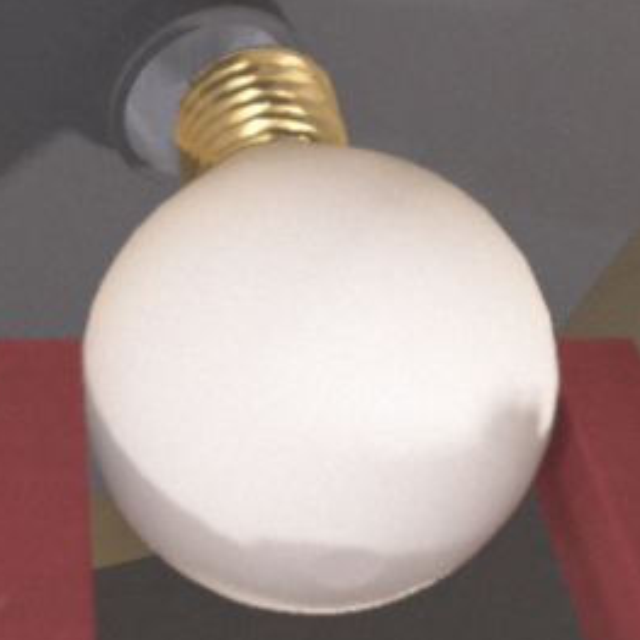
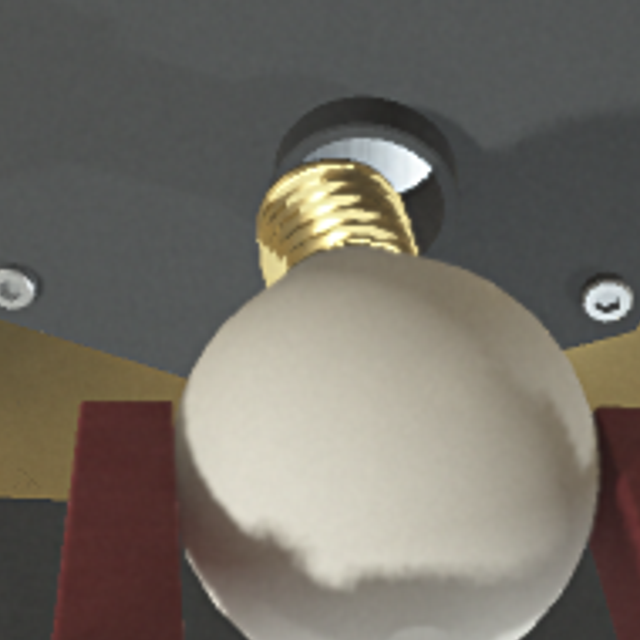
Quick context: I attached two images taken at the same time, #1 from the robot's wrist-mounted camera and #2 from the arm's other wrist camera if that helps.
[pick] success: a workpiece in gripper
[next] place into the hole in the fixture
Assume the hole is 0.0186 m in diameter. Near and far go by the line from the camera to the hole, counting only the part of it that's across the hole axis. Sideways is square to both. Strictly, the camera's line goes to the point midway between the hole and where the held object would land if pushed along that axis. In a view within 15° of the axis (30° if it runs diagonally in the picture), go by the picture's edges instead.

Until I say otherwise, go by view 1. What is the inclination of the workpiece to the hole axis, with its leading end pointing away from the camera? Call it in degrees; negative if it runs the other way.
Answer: 6
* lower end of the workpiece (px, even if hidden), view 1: (252, 112)
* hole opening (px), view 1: (209, 103)
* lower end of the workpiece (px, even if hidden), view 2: (329, 215)
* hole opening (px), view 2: (364, 208)
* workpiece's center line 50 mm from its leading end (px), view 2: (401, 562)
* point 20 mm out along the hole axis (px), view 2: (357, 313)
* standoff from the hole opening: 2.5 mm
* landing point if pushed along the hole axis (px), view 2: (330, 203)
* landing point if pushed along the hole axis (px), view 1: (245, 99)
